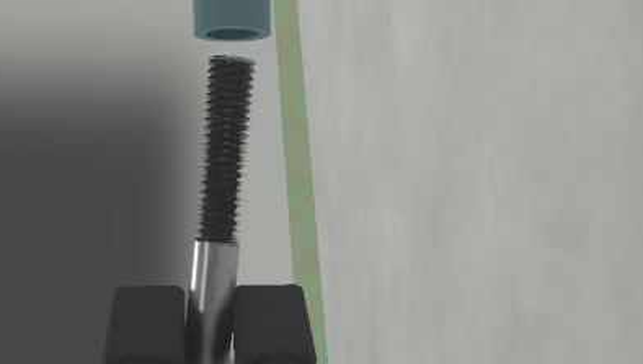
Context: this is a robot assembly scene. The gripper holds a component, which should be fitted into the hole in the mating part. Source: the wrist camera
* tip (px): [232, 59]
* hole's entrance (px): [232, 34]
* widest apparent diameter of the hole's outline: 54 px
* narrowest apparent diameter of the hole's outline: 11 px
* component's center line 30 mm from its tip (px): [210, 306]
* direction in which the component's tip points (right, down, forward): [0.09, -0.99, -0.12]
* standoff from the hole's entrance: 3.2 mm
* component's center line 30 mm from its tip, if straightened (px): [235, 307]
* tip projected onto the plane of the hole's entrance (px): [232, 32]
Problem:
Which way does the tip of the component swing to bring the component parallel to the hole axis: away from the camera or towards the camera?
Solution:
away
